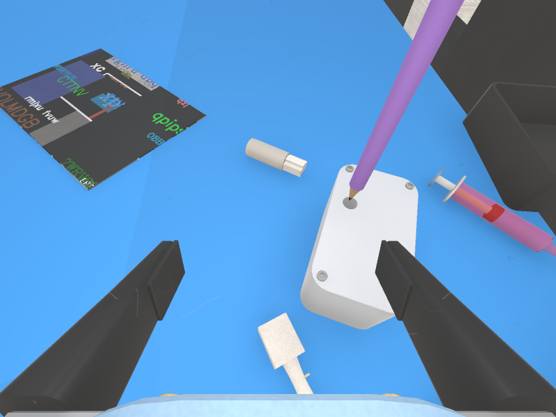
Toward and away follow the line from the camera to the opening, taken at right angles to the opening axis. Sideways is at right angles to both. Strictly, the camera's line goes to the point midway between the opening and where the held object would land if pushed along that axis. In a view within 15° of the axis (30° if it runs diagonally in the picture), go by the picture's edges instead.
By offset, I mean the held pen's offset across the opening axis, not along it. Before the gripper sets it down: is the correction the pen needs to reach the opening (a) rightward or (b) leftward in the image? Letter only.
a
